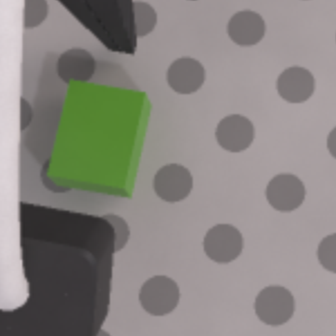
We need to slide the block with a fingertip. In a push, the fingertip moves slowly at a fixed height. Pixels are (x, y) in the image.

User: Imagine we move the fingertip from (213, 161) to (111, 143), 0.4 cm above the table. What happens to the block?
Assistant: It slides along with almost no turn.
